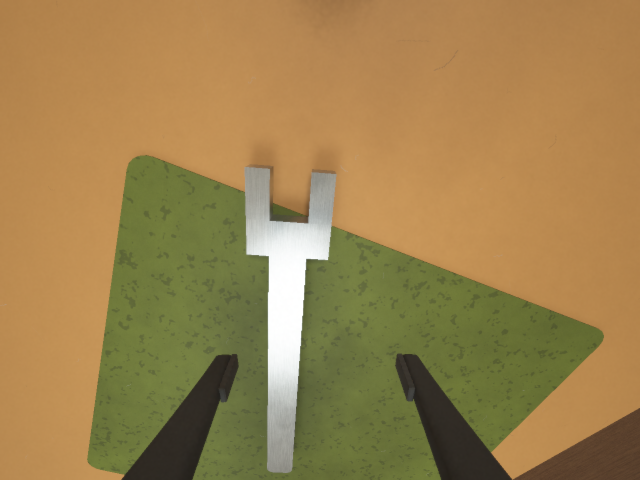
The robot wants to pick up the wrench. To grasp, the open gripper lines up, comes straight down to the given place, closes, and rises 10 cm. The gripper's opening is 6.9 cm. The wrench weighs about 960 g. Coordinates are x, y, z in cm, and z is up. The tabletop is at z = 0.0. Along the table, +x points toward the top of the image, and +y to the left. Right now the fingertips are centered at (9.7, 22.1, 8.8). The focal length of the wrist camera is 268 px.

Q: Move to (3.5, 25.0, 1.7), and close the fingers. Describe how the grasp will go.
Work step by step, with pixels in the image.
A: Open fingertips: (235, 348) and (325, 348)
Their height above the table: 1.7 cm
Way in: clear.
Between the pads: nothing. They close 0.2 cm short of it.
Answer: The fingers miss it, and close on air.

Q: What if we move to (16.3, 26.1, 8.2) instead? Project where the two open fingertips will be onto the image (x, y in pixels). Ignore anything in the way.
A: (112, 209) and (302, 209)

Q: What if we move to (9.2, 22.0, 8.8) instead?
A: (243, 368) and (398, 368)
